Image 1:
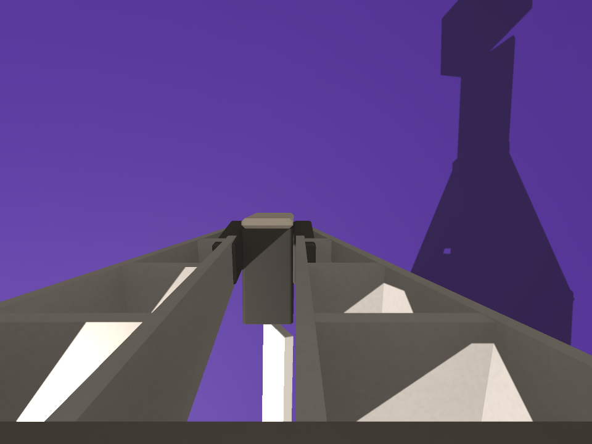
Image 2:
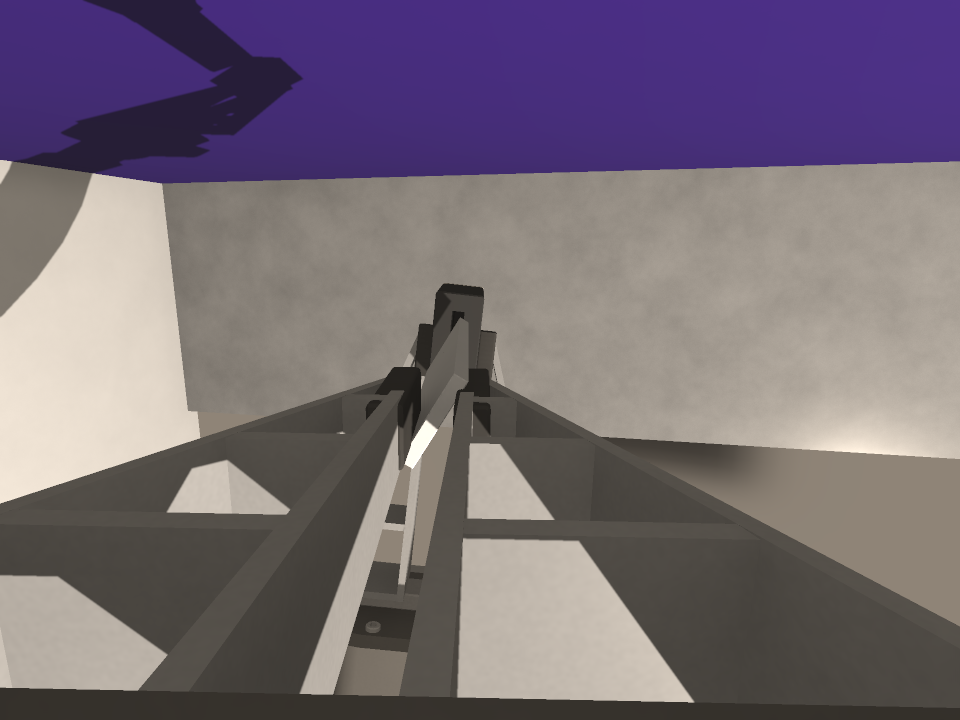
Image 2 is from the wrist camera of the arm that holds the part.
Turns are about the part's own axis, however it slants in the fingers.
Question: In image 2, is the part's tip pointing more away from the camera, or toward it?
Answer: away
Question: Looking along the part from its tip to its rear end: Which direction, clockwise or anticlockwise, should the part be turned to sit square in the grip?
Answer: clockwise
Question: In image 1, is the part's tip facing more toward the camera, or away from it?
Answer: toward
